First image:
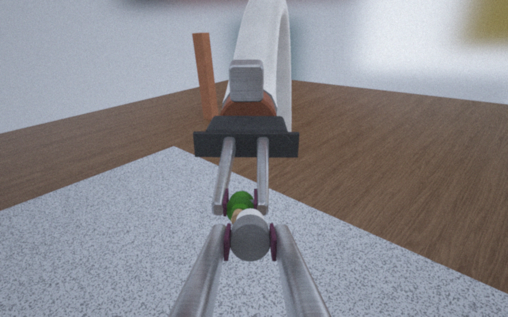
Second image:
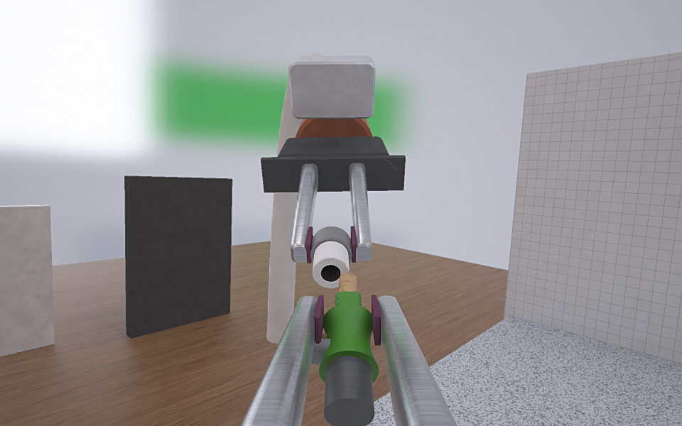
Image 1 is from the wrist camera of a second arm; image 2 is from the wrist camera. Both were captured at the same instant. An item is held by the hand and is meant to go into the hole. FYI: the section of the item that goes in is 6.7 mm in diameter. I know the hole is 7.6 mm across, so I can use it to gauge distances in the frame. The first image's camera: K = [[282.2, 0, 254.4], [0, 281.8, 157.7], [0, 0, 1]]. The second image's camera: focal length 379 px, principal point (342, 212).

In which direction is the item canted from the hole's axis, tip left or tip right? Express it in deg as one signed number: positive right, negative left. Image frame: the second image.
1.1

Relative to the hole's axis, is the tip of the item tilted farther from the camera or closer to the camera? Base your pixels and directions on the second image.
Closer

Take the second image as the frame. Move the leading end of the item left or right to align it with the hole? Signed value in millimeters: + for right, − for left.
-6.5
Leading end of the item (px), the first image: (237, 220)
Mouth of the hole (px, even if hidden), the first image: (250, 222)
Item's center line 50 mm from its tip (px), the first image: (242, 200)
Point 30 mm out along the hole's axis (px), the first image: (250, 204)
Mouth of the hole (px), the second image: (330, 273)
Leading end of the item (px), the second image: (347, 278)
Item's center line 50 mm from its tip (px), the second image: (349, 401)
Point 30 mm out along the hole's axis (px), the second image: (329, 326)
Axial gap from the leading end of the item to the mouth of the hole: 3.2 mm
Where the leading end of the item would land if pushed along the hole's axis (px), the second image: (347, 274)
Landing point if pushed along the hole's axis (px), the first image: (237, 222)

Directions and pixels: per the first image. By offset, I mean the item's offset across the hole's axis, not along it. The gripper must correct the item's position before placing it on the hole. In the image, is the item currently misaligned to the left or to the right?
To the left
